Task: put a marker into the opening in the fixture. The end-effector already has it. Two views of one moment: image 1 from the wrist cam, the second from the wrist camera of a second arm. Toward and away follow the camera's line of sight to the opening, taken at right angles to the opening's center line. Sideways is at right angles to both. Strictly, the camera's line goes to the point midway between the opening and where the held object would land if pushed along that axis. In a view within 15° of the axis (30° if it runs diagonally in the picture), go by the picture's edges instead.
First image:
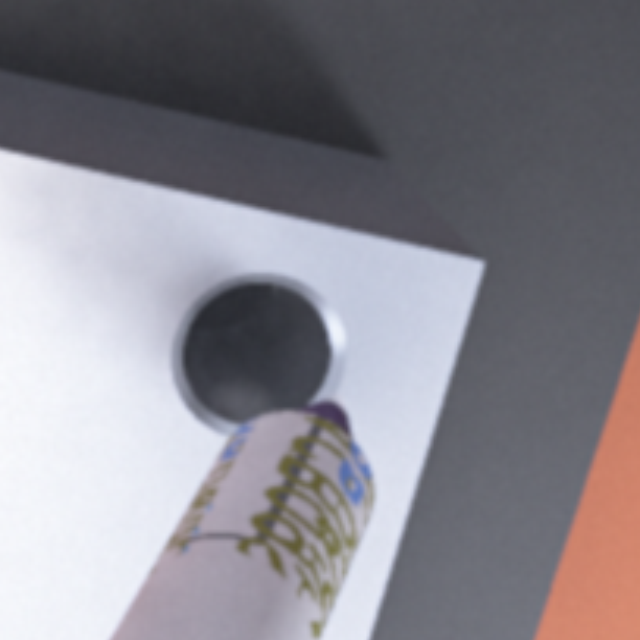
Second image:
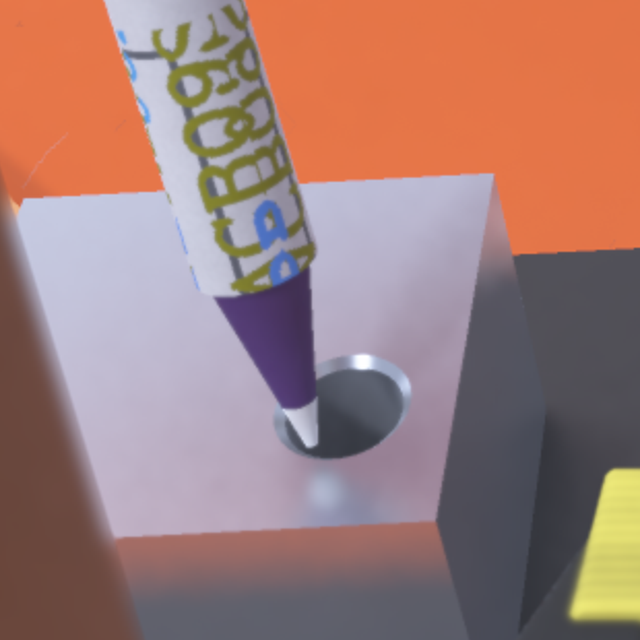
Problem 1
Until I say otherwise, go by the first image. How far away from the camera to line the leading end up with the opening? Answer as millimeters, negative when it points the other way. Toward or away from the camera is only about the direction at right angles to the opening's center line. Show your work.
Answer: The first image: leading end at [336, 401], opening at [258, 357]
The second image: leading end at [312, 443], opening at [342, 406]
Let g be the gap along the axis, d the offset away from the first image's camera, and s the offset to the right in the first image
s ≈ 5.3 mm
In the first image it looks 8.3 mm out along the axis: 0.3 g + 0.95 d - 0.03 s = 8.3
In the second image it looks -3.6 mm out along the axis: 0.69 g - 0.26 d - 0.67 s = -3.6
Solving: g = 2.9 mm, d = 8.0 mm
Answer: -8.0

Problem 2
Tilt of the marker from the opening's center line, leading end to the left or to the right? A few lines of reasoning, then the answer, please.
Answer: Leading end at [336, 401]
50 mm back along its center line: [254, 565]
If it were straight, that would be at [426, 553]
The difference has a component of 156.2 px to the left
At about 10.7 px/mm, that's 156.2 / 10.7 = 14.6 mm
Its tail end leans asin(14.6 / 50) = 17° that way, so its leading end points to the right
Answer: Right

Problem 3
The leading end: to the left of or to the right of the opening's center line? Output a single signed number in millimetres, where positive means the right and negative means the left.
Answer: +5.3

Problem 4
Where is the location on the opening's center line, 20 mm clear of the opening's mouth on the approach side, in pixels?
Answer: [285, 409]

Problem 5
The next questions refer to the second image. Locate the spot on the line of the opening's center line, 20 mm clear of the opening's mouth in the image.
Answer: [313, 309]

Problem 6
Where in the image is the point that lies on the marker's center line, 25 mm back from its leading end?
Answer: [264, 288]

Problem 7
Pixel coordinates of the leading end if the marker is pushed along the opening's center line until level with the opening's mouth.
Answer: [316, 457]

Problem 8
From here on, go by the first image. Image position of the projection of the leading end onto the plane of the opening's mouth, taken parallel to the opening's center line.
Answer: [332, 393]

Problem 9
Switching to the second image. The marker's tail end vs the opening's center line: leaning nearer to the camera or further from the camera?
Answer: Further

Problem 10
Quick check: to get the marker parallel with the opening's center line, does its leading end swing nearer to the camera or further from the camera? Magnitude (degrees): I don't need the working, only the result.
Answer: Further, 18°
